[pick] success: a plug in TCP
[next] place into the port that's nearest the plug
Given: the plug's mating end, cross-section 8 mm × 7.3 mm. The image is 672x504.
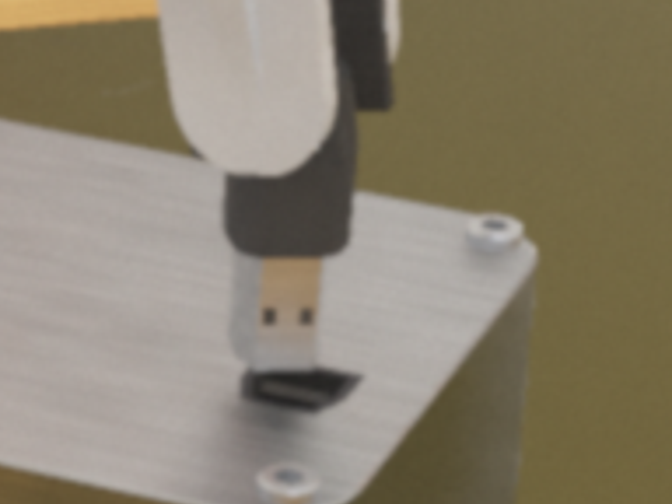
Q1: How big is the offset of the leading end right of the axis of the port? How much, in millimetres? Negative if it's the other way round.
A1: -2

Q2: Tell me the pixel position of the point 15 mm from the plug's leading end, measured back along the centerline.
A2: (287, 208)

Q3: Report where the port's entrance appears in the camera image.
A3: (295, 385)

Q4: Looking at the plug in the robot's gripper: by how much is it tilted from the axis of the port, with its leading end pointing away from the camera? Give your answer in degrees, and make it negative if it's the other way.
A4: -1

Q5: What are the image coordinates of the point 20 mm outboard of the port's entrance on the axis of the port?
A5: (308, 190)

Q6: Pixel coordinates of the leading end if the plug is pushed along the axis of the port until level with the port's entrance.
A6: (274, 384)

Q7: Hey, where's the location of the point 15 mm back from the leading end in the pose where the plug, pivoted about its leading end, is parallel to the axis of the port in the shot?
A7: (285, 209)

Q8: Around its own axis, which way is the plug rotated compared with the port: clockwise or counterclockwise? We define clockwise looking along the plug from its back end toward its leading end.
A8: Counterclockwise

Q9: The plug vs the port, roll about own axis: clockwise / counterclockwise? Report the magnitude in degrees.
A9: Counterclockwise, 31 degrees

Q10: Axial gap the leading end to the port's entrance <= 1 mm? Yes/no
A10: No

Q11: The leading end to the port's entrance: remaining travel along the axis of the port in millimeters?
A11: 3 mm

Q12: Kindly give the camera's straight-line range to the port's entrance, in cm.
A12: 43.5 cm

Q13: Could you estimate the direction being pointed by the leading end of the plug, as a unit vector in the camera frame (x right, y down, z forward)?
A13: [-0.07, 0.91, 0.40]

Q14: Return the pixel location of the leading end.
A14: (276, 355)
